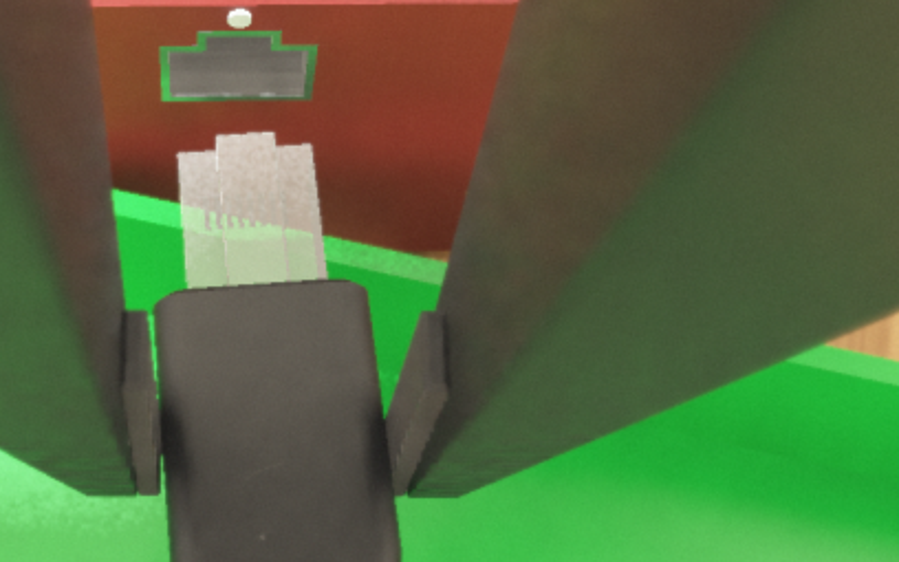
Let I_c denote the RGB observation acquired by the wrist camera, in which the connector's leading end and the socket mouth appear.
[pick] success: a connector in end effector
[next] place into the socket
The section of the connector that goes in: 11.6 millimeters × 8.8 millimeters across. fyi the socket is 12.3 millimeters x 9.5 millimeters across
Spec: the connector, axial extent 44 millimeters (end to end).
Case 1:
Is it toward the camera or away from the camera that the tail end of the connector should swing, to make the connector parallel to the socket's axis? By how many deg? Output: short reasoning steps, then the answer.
If it were straight, the connector would be seen about 61° from end-on
It's seen about 57° from end-on
Its tail end leans 61 - 57 = 4° toward the camera, so its leading end points away from the camera
Answer: Away, 4°
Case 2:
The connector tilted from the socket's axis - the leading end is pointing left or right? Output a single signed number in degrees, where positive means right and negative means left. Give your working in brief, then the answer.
Leading end at (243, 168)
30 mm back along its center line: (275, 482)
If it were straight, that would be at (251, 492)
The difference has a component of 23.5 px right
At about 12.25 px/mm, that's 23.5 / 12.25 = 1.9 mm
Its tail end leans asin(1.9 / 30) = 4° that way, so its leading end points left
Answer: -4
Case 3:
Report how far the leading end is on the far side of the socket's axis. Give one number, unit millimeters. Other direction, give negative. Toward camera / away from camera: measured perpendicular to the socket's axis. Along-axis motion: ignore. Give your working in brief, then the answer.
Leading end at (243, 168), socket at (237, 73)
Gap along the axis ≈ 9.7 mm
Pushed straight in, it lands at (241, 73)
Its miss has a component of 0.2 px away from the camera
Scale that way ≈ 6.15 px/mm
Offset = 0.2 / 6.15 = 0.0 mm
Answer: 0.0
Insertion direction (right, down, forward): [-0.02, -0.95, 0.32]
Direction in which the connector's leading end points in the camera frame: [-0.08, -0.92, 0.38]
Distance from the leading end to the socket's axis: 0.4 mm
